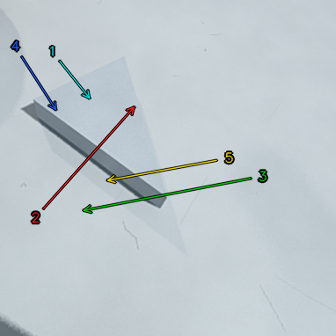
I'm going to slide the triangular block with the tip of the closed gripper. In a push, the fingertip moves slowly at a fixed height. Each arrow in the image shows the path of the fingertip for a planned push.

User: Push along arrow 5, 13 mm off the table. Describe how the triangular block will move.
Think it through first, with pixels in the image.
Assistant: The push goes from (216, 160) to (107, 180).
In the image, it goes mostly left.
The center of mass is at (105, 121). Projected to the push's height, it's at (105, 116).
The push's line passes below the center of mass.
Pushing left, below the center of mass, turns it clockwise.
Answer: It slides, and turns clockwise by about 40° (seen from above).
